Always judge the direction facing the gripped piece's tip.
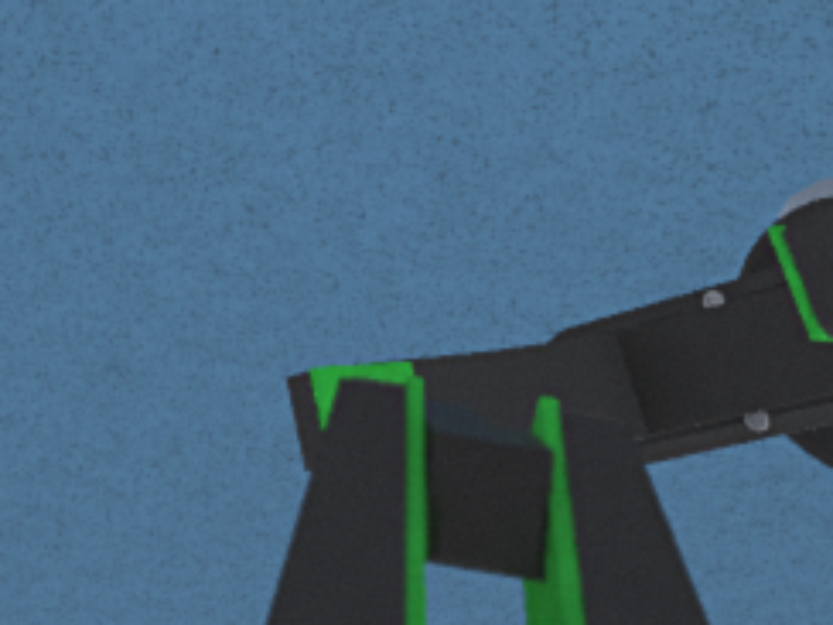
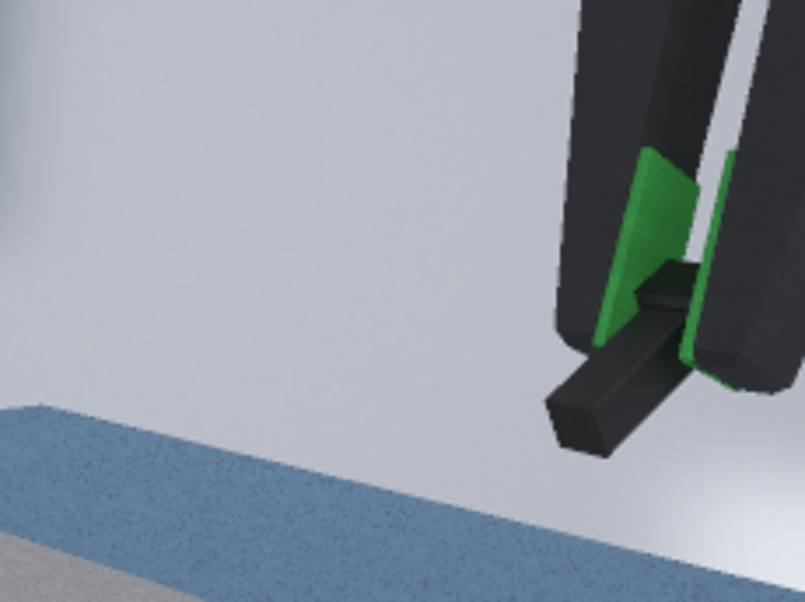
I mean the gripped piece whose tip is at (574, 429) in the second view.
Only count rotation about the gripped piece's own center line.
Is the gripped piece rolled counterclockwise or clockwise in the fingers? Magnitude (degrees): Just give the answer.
counterclockwise, 0.8 degrees
